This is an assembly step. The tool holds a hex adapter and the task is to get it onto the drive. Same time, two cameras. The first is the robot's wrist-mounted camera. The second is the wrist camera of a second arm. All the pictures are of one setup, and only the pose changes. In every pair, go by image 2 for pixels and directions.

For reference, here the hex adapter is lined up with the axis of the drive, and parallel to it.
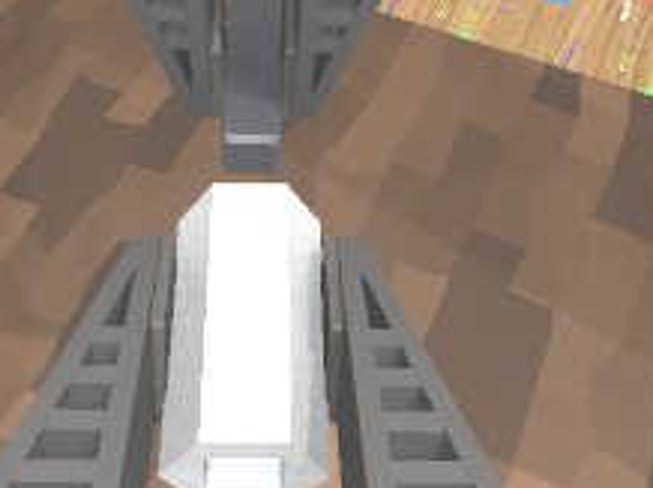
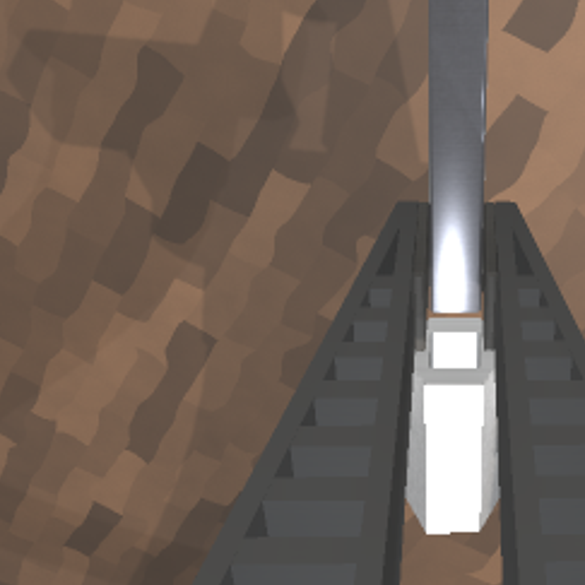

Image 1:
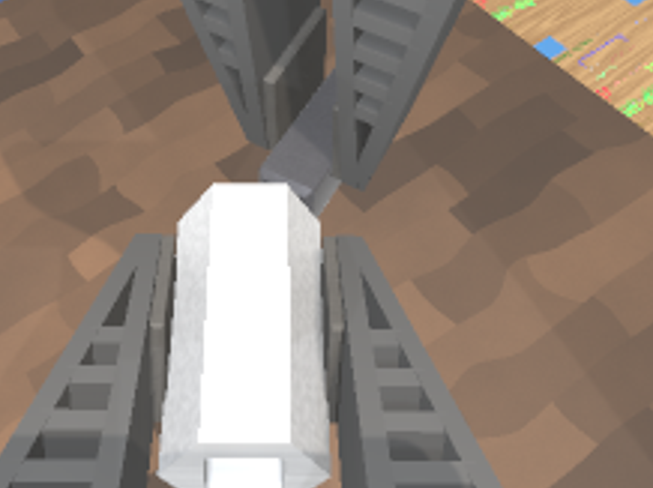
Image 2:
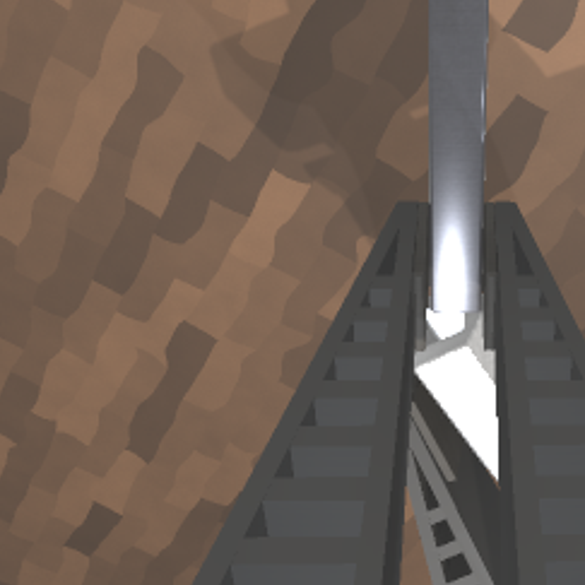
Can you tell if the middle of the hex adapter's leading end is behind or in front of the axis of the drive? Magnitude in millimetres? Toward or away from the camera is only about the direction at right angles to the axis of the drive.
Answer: behind, 0.2 mm
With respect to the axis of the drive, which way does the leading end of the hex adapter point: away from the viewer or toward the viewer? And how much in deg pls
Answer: toward, 1.2°
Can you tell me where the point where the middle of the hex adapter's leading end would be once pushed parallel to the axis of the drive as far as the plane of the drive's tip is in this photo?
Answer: [440, 299]
